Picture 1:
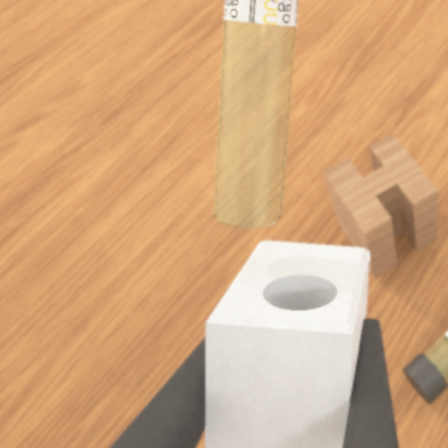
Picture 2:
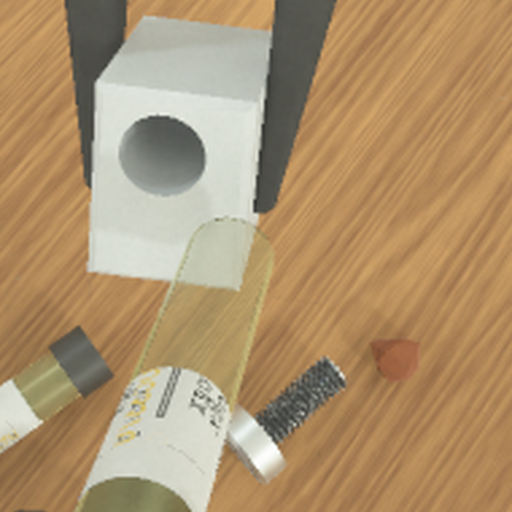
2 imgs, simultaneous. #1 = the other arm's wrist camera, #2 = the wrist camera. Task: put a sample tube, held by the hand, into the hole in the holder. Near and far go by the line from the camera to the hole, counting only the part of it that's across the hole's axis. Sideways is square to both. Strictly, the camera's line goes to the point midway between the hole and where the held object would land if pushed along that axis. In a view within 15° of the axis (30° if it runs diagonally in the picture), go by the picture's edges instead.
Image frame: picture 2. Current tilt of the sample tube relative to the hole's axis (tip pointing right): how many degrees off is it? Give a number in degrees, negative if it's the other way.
1
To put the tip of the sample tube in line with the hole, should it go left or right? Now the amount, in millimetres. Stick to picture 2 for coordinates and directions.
left, 17.5 mm
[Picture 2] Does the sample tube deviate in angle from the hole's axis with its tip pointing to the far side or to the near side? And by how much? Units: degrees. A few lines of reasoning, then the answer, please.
Tip at (231, 253)
50 mm back along its center line: (167, 435)
If it were straight, that would be at (181, 427)
The difference has a component of 12.8 px to the far side
At about 6.12 px/mm, that's 12.8 / 6.12 = 2.1 mm
Its back end leans asin(2.1 / 50) = 2° that way, so its tip points to the near side
Final answer: near side, 2°
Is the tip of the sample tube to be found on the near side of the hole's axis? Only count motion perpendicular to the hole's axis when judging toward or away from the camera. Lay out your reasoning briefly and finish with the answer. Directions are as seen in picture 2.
Picture 2: tip at (231, 253), hole at (162, 156)
Picture 1: tip at (247, 218), hole at (300, 291)
Let g be the gap along the axis, d the offset away from picture 2's camera, and s the offset to the right in picture 2
s ≈ 17.5 mm
In picture 2 it looks 10.2 mm out along the axis: 0.44 g + 0.9 d - 0.08 s = 10.2
In picture 1 it looks 16.4 mm out along the axis: 0.88 g + 0.43 d + 0.2 s = 16.4
Solving: g = 11.0 mm, d = 7.5 mm
Final answer: no
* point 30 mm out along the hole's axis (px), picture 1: (305, 156)
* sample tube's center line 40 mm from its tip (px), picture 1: (259, 45)
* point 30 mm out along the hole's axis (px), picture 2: (125, 231)
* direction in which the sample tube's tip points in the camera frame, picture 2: [0.08, -0.38, 0.92]
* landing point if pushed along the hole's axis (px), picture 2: (239, 225)
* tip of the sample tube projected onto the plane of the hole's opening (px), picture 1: (247, 262)
